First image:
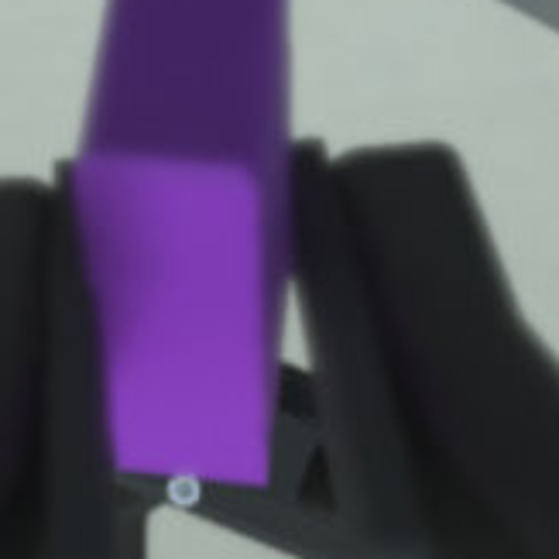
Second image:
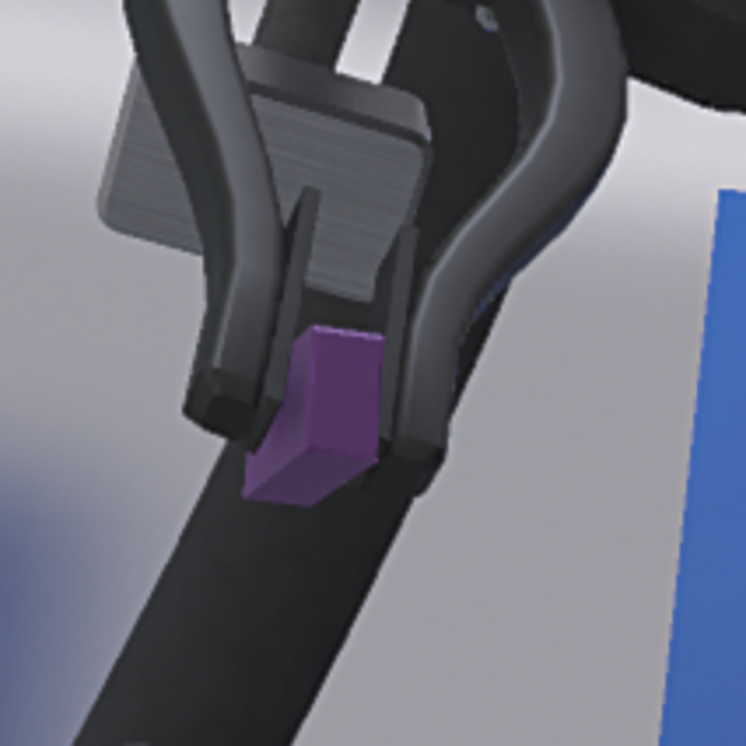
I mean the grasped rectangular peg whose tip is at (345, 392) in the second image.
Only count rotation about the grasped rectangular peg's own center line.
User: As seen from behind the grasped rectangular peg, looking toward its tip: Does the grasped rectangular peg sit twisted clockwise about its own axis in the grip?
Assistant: yes
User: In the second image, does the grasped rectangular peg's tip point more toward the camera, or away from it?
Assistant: toward
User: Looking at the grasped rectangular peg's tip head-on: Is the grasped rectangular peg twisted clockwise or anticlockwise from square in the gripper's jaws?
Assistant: anticlockwise
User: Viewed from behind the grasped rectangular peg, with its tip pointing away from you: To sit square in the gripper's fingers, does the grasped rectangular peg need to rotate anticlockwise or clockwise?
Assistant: anticlockwise
